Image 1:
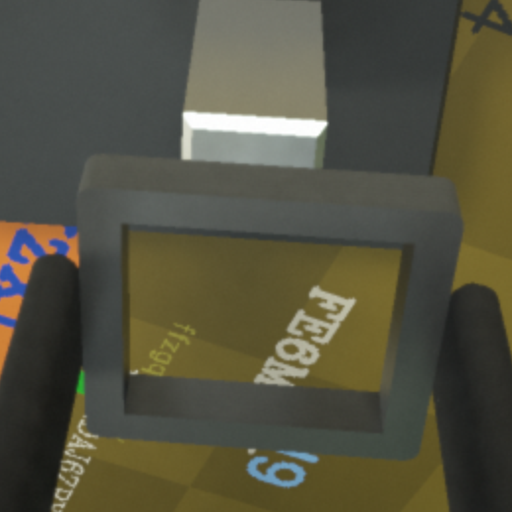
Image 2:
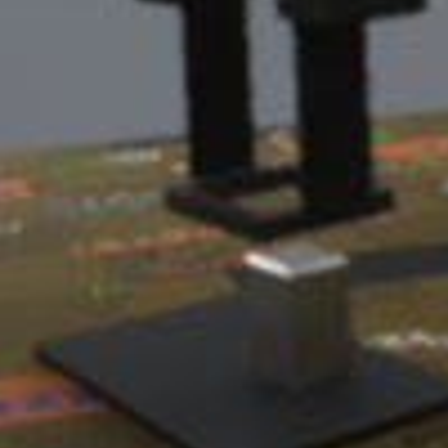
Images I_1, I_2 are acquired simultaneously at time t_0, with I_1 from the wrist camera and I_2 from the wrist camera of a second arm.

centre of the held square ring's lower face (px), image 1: (260, 294)
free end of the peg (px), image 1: (251, 179)
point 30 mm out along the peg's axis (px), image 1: (236, 495)
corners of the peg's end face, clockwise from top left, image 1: (191, 127), (316, 135), (307, 228), (189, 220)
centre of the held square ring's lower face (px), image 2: (277, 210)
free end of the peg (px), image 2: (296, 255)
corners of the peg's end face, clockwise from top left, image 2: (251, 254), (301, 242), (341, 256), (289, 269)
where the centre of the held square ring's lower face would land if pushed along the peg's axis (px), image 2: (280, 262)
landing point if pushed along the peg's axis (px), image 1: (263, 215)
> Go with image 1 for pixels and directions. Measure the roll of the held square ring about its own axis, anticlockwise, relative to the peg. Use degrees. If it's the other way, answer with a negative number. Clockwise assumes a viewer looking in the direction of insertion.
0
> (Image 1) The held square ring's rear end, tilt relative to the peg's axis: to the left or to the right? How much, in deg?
0°
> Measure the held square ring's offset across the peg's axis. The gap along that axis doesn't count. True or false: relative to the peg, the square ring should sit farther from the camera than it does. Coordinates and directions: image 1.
False
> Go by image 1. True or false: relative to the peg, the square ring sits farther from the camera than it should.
True
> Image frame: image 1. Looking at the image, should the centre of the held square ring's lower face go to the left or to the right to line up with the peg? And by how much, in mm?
left, 1.3 mm
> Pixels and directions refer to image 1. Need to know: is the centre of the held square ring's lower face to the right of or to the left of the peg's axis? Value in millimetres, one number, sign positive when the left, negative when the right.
-1.3
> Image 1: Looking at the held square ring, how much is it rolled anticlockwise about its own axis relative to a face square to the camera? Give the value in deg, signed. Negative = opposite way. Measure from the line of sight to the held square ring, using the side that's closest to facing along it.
-2
